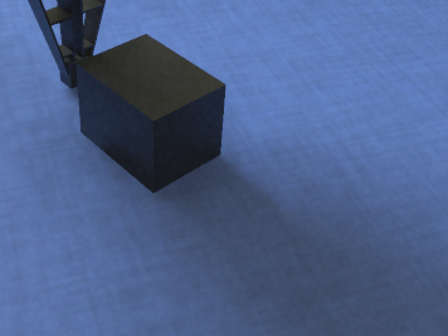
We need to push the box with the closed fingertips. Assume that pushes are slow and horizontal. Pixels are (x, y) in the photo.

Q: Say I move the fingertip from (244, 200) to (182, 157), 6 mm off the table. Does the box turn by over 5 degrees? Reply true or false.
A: false
